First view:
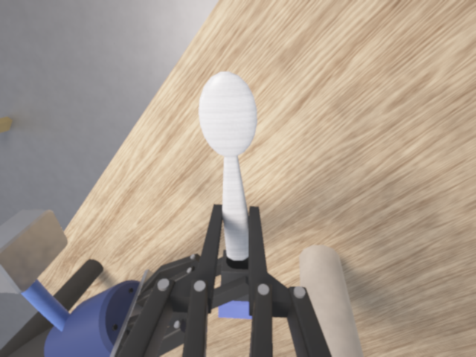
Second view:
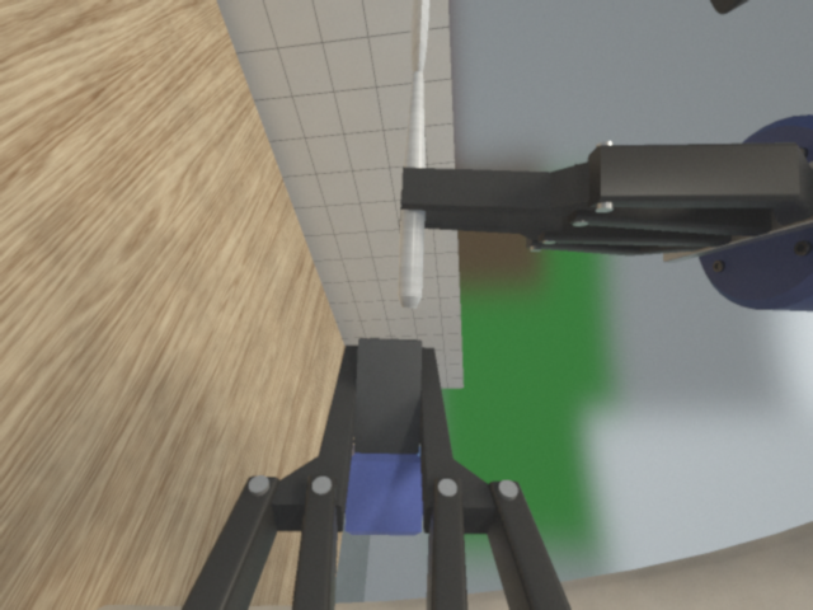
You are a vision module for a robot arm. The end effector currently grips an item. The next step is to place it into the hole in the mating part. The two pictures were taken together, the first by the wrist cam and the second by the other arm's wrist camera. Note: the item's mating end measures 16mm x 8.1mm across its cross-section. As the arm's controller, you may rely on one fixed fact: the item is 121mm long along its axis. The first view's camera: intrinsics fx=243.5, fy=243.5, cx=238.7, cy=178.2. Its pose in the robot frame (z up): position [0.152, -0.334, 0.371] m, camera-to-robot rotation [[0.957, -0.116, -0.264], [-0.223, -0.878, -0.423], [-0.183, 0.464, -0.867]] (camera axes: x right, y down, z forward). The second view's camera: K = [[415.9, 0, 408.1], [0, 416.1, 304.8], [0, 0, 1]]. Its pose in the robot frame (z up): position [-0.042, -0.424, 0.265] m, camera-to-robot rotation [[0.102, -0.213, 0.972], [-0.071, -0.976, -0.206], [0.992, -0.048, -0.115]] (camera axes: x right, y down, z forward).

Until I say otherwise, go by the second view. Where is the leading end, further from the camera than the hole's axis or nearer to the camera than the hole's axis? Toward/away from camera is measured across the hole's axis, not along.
Nearer
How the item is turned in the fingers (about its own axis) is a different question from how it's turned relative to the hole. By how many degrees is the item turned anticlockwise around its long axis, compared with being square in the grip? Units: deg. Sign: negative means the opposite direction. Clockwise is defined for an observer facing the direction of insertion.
0
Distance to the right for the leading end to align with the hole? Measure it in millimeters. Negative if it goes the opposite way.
-6.2
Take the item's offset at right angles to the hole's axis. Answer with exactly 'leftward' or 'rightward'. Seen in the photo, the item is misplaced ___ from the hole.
rightward
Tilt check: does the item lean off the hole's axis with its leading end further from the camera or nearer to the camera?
Further
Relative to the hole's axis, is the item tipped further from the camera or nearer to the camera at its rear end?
Nearer
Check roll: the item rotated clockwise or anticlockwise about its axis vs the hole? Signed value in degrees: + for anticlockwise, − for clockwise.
0
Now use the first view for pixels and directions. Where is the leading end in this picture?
(238,257)
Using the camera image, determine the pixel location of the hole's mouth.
(241,260)
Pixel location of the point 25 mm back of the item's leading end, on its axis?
(236,231)
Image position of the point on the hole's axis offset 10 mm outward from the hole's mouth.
(242,251)
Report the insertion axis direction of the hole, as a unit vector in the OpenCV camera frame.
[-0.05, 0.84, 0.54]
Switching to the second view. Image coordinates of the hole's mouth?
(390,338)
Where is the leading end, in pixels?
(409,307)
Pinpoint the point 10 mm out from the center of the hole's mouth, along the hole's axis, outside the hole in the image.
(391,310)
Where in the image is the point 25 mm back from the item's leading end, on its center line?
(411,236)
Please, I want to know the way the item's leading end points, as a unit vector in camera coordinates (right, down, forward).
[-0.04, 1.00, 0.02]
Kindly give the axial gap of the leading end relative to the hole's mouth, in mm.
11.2
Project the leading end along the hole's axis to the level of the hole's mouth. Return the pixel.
(407,339)
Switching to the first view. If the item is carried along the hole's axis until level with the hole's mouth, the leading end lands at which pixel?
(237,267)
